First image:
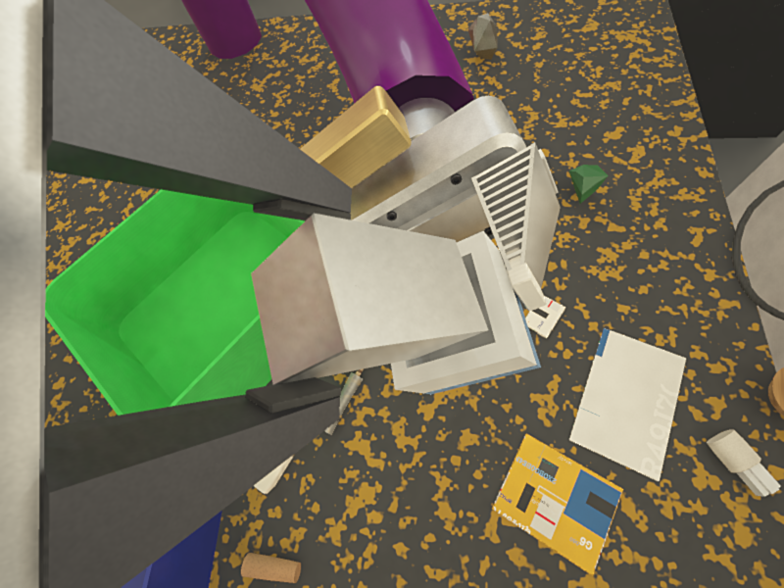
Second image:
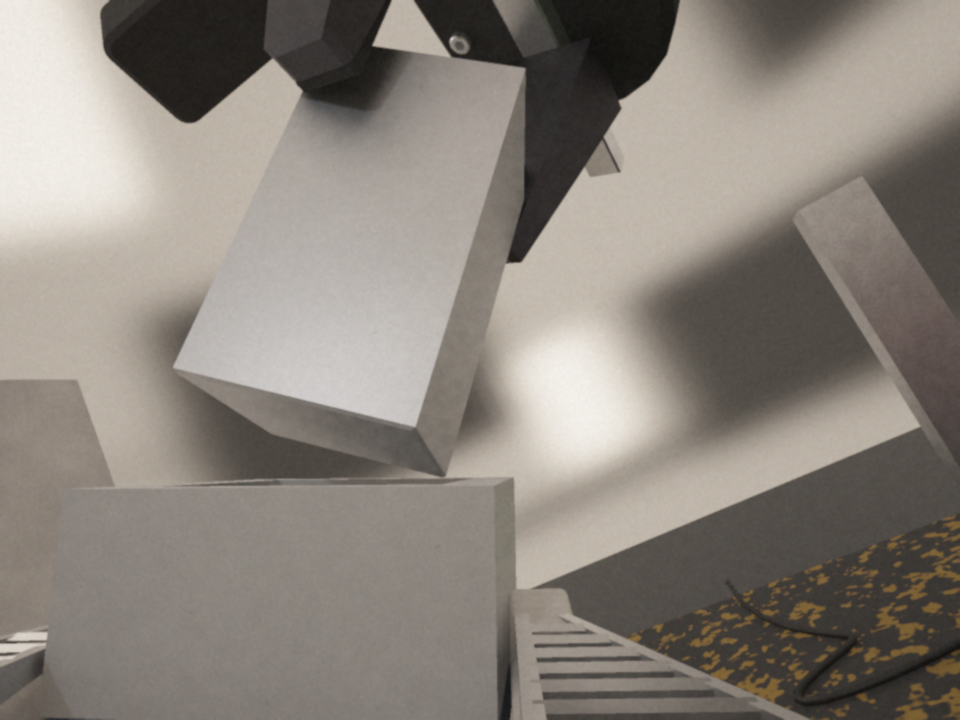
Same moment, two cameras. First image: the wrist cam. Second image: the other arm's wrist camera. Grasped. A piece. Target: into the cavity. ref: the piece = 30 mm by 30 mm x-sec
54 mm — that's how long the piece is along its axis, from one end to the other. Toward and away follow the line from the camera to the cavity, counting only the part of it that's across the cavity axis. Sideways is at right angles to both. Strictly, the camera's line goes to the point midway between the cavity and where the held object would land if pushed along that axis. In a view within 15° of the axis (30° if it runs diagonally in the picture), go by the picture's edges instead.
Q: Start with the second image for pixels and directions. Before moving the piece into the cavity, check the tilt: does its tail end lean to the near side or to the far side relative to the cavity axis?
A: Far side
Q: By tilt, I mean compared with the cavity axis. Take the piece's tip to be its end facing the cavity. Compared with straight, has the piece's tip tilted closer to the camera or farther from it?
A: Closer to the camera.
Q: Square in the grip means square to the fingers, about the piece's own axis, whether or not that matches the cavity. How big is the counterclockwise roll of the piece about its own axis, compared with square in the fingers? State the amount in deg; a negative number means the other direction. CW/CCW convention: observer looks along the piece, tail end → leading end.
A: +28
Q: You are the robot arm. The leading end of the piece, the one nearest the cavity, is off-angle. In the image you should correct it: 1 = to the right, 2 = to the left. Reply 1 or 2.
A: 1
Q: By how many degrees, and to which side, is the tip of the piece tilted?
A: 17° to the left
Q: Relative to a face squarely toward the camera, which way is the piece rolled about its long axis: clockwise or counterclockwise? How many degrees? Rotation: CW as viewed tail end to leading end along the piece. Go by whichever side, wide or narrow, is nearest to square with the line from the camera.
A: 21° clockwise
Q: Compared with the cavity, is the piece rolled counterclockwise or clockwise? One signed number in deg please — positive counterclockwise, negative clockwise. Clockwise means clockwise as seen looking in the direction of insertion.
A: +1
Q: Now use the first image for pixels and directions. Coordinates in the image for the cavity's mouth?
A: (438, 310)
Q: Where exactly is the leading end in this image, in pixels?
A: (435, 301)
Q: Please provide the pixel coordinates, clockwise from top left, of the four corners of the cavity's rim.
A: (392, 285), (471, 252), (495, 342), (406, 368)
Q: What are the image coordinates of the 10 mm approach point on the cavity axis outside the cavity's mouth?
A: (425, 303)
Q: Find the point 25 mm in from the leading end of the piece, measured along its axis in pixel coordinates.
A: (382, 303)
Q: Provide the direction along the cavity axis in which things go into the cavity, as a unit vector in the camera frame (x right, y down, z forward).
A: [0.54, 0.27, 0.80]
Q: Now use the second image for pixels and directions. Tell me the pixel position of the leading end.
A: (328, 432)
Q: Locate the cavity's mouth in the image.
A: (343, 481)
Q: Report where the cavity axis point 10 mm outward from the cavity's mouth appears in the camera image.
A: (345, 408)
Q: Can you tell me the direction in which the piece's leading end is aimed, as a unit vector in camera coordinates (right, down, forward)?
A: [-0.25, 0.91, -0.34]
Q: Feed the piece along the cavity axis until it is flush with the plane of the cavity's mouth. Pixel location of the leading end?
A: (326, 481)
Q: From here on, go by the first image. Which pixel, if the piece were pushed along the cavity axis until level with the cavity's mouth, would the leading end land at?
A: (443, 306)
